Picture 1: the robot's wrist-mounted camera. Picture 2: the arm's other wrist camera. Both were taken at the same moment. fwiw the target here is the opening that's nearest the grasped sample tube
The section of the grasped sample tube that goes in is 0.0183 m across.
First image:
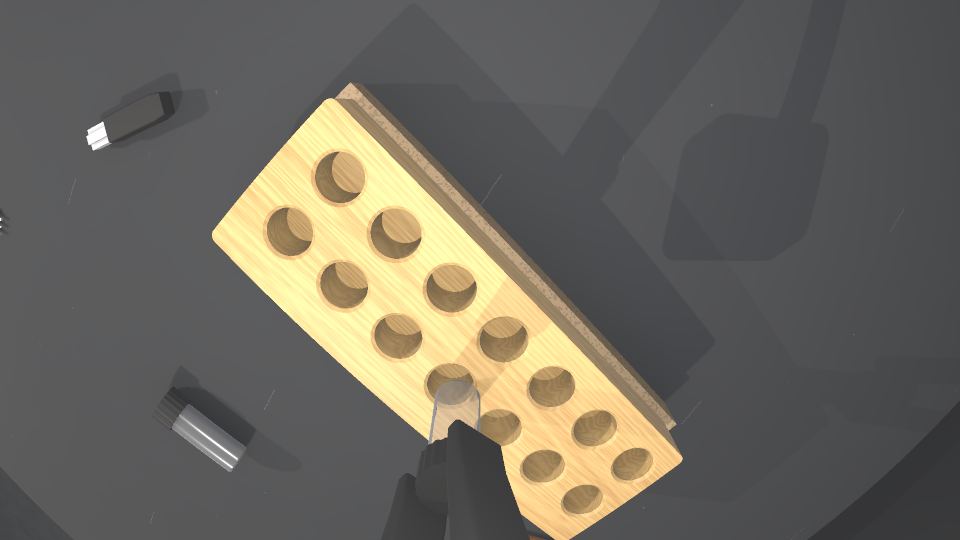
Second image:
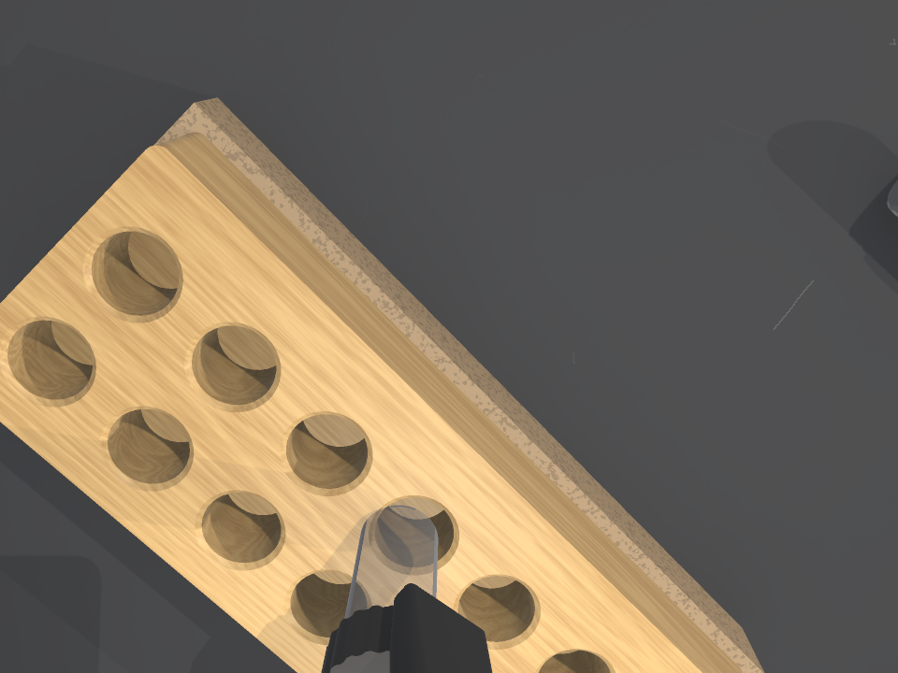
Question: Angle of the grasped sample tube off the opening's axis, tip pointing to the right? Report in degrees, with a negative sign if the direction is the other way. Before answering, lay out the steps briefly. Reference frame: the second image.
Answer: Tip at (399, 537)
30 mm back along its center line: (391, 615)
If it were straight, that would be at (391, 615)
The difference has a component of 0.2 px to the left
At about 4.93 px/mm, that's 0.2 / 4.93 = 0.0 mm
Its rear end leans asin(0.0 / 30) = 0° that way
So: 0
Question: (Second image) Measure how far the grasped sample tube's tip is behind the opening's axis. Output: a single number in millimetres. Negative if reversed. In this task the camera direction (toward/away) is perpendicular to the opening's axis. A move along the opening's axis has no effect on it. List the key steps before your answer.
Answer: The second image: tip at (399, 537), opening at (414, 535)
The first image: tip at (457, 398), opening at (450, 386)
Let g be the gap along the axis, d the offset away from the second image's camera, and s the offset to the right in the second image
s ≈ -3.4 mm
In the second image it looks 0.7 mm out along the axis: 0.51 g + 0.86 d + 0.01 s = 0.7
In the first image it looks 4.4 mm out along the axis: 0.5 g - 0.86 d + 0.02 s = 4.4
Solving: g = 5.2 mm, d = -2.2 mm
So: -2.2
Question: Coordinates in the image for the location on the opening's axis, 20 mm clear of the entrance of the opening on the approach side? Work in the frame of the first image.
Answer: (447, 413)
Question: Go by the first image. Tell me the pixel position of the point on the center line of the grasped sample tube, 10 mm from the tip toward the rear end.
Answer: (456, 411)
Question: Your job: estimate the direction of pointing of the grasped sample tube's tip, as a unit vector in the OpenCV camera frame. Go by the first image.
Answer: [0.00, -0.30, 0.95]
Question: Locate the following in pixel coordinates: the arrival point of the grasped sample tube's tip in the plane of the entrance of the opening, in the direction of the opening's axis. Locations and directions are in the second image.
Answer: (400, 526)
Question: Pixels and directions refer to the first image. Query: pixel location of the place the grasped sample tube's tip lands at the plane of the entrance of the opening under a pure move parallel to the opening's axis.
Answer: (458, 392)
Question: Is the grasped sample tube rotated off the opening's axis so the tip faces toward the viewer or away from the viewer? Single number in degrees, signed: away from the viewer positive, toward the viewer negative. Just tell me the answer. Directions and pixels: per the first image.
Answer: 0
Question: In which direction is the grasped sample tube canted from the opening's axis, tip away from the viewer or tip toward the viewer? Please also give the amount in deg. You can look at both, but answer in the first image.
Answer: 0°
